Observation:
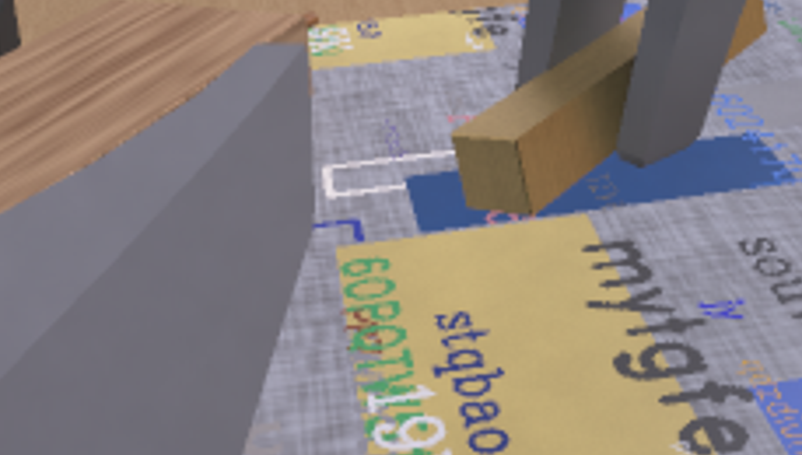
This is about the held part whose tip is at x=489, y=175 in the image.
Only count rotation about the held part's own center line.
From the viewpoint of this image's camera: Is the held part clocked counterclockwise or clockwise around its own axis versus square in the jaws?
counterclockwise

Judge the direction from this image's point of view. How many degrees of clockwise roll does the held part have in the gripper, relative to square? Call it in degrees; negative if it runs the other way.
-19

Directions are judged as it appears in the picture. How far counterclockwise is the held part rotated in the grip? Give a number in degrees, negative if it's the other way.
19

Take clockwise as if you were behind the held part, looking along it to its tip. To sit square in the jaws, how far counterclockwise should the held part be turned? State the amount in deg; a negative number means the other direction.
19
